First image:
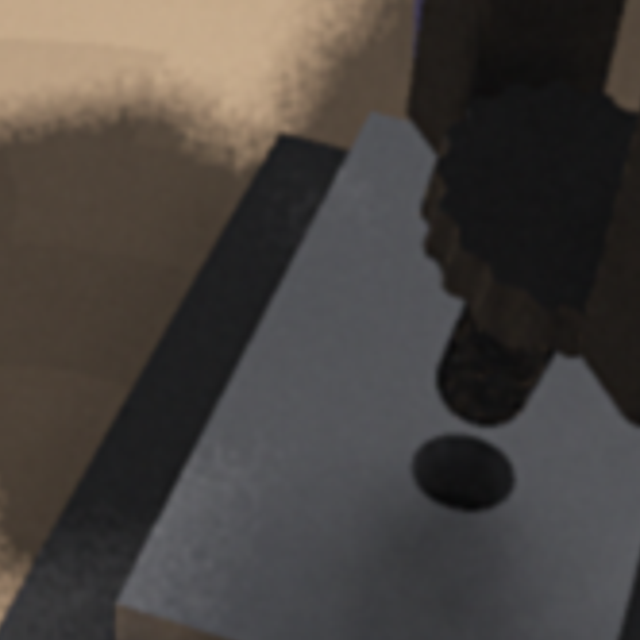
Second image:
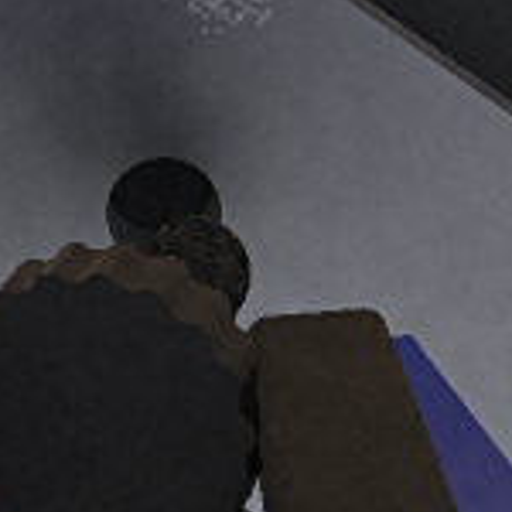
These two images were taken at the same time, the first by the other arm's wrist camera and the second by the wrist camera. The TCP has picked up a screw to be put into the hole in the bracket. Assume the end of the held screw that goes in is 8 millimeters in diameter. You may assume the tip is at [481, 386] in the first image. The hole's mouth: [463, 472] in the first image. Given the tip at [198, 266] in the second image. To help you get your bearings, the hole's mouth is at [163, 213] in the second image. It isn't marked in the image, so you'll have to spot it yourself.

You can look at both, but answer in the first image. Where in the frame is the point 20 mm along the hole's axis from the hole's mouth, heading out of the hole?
[505, 291]

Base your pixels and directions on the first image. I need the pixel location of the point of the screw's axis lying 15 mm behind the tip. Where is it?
[529, 289]

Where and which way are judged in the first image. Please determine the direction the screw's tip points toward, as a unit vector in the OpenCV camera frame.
[-0.10, 0.36, 0.93]

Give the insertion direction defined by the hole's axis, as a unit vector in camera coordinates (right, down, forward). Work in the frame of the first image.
[-0.05, 0.61, 0.79]

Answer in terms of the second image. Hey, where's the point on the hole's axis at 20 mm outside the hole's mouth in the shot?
[177, 325]

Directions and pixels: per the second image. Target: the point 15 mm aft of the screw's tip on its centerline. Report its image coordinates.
[145, 349]

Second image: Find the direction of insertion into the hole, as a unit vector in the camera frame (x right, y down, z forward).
[0.02, -0.16, 0.99]

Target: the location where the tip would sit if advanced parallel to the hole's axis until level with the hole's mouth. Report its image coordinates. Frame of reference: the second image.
[192, 227]

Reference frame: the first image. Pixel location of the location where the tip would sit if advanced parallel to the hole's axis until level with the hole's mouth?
[466, 451]

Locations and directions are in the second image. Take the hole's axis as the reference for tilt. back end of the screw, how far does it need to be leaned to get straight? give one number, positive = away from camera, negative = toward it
+3.9°

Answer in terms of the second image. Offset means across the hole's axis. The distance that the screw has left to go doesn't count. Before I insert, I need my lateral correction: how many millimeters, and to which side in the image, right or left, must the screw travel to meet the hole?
2.0 mm, left

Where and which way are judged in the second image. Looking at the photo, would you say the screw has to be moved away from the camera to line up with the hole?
No

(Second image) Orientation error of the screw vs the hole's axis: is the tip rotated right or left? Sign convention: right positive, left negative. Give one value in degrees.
+16.3

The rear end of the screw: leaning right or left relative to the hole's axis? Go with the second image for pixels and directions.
left
